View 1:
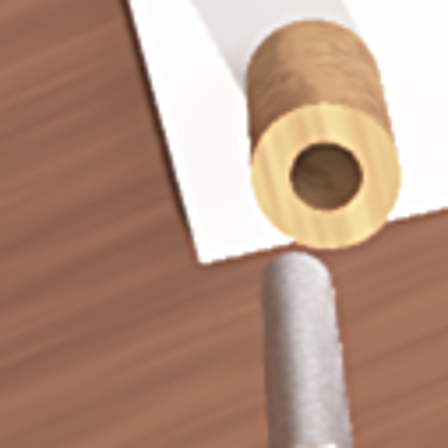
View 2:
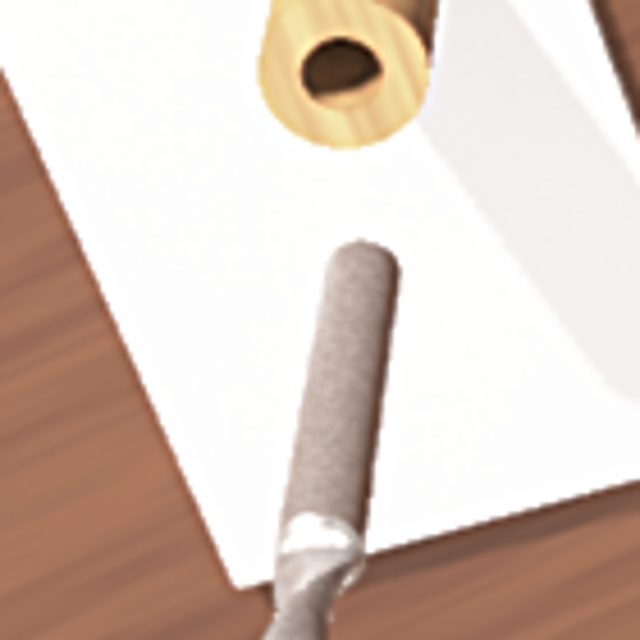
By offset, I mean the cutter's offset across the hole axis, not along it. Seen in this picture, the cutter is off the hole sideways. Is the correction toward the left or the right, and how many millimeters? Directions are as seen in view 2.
Toward the left, 3.2 mm
